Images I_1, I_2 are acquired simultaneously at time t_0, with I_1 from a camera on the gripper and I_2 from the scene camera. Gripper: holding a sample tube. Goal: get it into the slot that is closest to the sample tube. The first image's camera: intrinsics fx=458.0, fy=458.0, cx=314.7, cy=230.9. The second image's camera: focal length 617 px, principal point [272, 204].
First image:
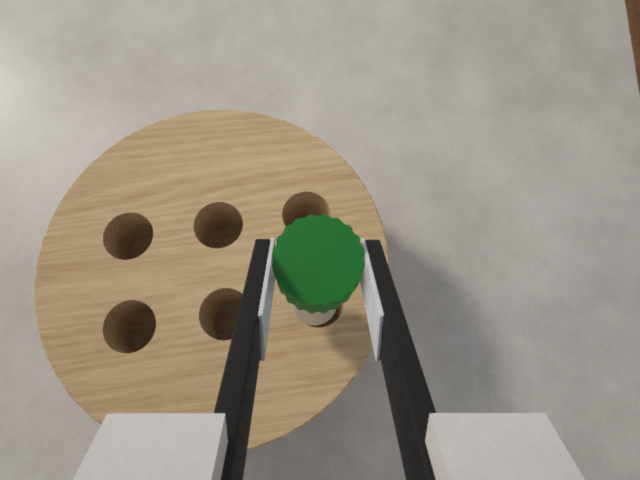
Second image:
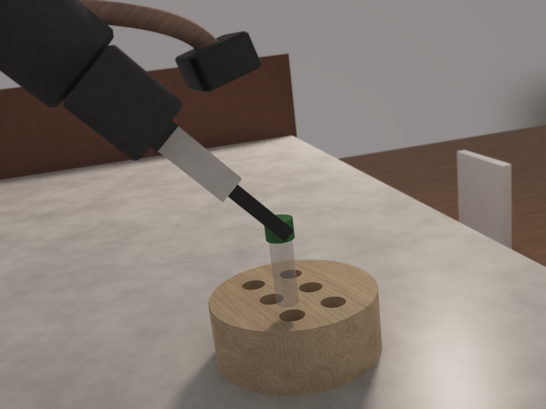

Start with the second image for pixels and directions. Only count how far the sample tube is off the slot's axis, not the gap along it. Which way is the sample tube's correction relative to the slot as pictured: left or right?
Right
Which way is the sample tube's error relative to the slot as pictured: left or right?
Left
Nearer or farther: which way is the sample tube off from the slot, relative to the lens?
Farther
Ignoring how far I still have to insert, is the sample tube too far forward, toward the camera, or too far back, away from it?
It's too far back.
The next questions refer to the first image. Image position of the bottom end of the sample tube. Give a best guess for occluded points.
[313, 302]
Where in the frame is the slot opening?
[318, 301]
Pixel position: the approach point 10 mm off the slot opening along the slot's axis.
[319, 297]
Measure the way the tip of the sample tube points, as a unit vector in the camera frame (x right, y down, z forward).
[-0.02, 0.30, 0.95]
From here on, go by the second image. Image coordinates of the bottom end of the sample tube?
[287, 302]
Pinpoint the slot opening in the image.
[292, 315]
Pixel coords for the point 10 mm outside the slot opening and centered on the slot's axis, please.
[290, 302]
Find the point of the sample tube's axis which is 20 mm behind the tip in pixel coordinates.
[284, 277]
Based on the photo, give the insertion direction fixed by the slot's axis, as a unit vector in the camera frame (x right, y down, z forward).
[0.11, 0.95, 0.28]
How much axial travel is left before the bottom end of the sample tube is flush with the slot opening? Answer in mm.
10 mm
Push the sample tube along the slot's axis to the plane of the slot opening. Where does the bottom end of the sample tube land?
[289, 314]
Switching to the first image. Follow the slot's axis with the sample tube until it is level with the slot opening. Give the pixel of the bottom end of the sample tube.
[313, 306]
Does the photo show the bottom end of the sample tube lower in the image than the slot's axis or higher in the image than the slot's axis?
lower
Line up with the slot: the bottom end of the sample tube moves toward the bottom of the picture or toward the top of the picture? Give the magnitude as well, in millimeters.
2 mm up
